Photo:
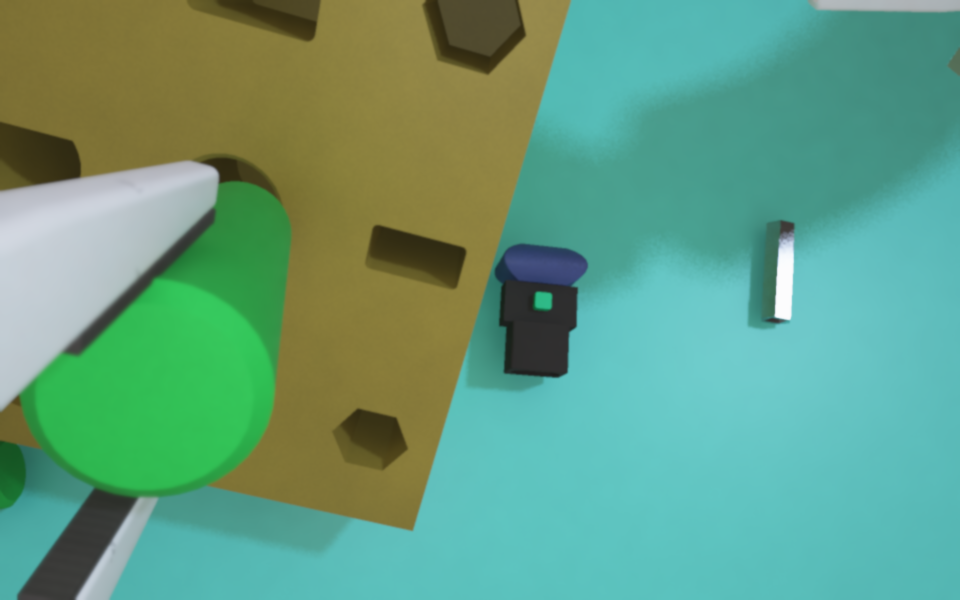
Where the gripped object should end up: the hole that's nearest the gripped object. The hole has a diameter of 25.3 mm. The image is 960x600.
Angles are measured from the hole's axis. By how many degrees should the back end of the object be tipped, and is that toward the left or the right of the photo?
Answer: 15°, toward the left.
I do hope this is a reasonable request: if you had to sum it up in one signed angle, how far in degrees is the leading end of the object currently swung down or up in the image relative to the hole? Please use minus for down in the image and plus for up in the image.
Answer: -9°
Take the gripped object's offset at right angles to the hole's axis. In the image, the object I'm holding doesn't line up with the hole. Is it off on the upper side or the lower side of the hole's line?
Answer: lower
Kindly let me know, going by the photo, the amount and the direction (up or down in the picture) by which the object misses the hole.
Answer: Down, 2 mm
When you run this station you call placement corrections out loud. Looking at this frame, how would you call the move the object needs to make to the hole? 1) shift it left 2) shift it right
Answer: 1
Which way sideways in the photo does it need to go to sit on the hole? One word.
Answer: left
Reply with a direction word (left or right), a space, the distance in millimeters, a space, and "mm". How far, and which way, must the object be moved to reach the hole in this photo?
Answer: left 7 mm
